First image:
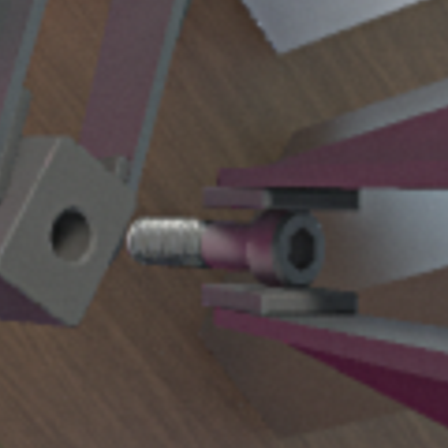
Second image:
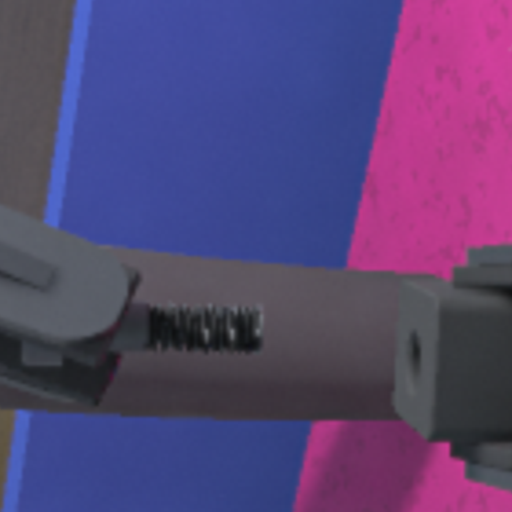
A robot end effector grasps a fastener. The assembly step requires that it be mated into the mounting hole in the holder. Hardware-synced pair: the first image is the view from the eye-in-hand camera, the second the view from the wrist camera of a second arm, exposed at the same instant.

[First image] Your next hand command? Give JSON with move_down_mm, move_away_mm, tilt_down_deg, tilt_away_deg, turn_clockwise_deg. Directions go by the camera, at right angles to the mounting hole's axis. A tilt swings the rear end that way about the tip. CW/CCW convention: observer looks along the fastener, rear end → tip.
{"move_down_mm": -0.1, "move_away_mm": 3.9, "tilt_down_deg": 0, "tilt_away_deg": 0, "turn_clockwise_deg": 0}
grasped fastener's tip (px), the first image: [143, 240]
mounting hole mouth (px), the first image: [73, 236]
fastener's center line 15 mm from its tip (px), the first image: [229, 245]
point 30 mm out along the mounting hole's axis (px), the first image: [235, 244]
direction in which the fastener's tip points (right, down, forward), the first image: [-0.75, -0.03, 0.67]
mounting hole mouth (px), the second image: [412, 364]
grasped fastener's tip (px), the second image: [261, 330]
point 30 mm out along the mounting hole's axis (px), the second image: [153, 358]
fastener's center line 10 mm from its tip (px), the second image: [173, 327]
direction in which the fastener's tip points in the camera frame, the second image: [0.96, 0.03, 0.29]
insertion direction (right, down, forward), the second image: [0.96, 0.03, 0.29]
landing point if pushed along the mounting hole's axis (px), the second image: [411, 334]
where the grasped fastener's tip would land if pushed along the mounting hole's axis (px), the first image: [51, 236]
